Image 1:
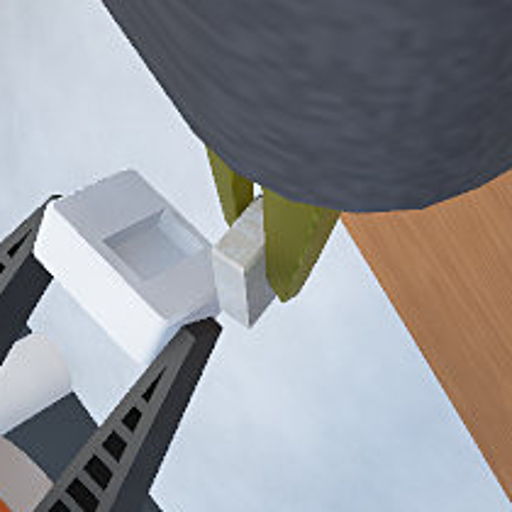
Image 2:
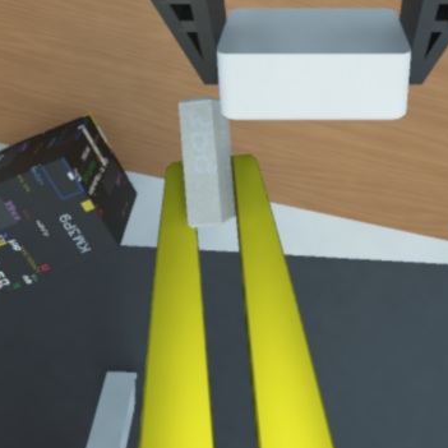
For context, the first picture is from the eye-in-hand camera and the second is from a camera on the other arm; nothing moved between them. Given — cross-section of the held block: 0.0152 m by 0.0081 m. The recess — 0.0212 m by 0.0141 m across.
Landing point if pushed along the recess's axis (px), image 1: (246, 309)

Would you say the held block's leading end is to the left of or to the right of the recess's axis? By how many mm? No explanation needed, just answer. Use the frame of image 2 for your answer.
25 mm left

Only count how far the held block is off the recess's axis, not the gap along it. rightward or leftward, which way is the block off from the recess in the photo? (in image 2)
leftward
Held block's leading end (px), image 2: (203, 99)
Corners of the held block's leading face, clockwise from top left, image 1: (262, 264), (286, 280), (249, 326), (225, 309)

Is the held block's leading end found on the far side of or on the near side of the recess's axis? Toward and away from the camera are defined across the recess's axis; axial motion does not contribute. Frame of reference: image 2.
Far side

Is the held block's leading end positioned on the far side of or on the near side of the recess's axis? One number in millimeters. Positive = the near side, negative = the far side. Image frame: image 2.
-8

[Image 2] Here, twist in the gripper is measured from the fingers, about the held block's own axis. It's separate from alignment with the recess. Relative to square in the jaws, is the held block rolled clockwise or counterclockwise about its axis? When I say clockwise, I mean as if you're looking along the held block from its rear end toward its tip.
Counterclockwise

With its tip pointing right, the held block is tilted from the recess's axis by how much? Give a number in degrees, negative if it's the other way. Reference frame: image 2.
-3

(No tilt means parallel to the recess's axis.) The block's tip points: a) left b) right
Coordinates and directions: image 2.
a
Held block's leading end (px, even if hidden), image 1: (256, 294)
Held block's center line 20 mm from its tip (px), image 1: (253, 255)
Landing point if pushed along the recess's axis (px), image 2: (202, 80)
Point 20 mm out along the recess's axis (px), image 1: (184, 181)
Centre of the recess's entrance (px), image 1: (154, 243)
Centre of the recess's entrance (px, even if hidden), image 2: (303, 90)

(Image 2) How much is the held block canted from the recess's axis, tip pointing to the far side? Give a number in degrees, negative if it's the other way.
32

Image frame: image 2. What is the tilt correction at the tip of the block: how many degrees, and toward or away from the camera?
32° toward the camera
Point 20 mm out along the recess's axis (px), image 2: (303, 160)

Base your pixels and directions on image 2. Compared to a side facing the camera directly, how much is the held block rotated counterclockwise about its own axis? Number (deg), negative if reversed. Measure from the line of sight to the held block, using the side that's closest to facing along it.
17

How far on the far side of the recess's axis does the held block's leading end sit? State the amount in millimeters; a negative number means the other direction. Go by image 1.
-4

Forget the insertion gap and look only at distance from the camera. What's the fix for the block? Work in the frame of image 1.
Move it away from the camera.
